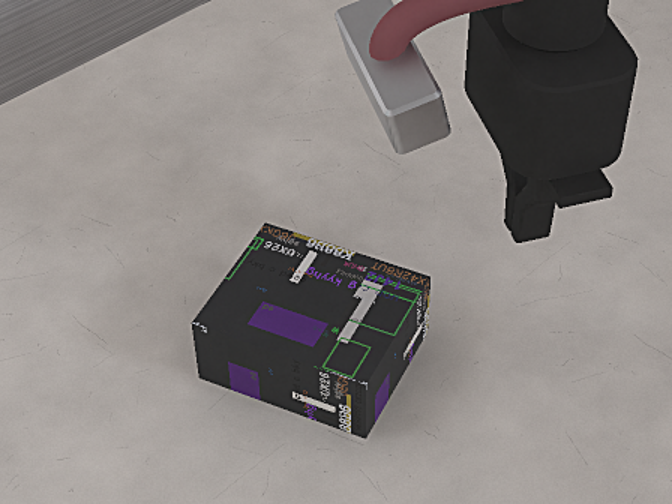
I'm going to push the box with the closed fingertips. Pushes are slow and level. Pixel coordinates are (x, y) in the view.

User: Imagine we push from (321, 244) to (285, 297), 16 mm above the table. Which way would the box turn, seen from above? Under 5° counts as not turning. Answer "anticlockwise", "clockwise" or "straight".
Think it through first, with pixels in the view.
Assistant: In the view, it goes mostly down.
The center of mass is at (314, 327). Projected to the push's height, it's at (314, 332).
The push's line passes left of the center of mass.
Pushing down, left of the center of mass, turns it counterclockwise.
Answer: anticlockwise
